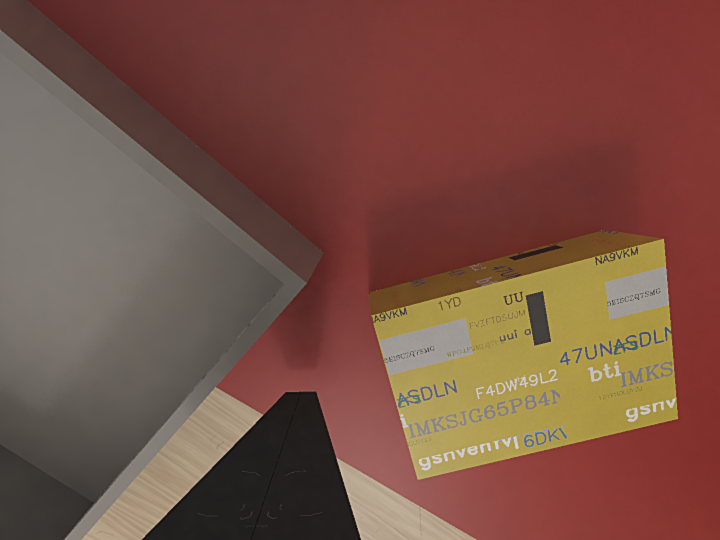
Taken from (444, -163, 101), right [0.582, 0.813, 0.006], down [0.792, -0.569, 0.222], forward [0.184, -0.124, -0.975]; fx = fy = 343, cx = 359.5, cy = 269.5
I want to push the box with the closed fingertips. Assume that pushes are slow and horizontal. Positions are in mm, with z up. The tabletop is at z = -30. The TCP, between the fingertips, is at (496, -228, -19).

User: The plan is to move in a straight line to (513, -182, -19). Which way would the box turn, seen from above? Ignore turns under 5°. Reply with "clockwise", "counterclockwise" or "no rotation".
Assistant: no rotation

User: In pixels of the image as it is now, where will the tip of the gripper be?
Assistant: (423, 370)
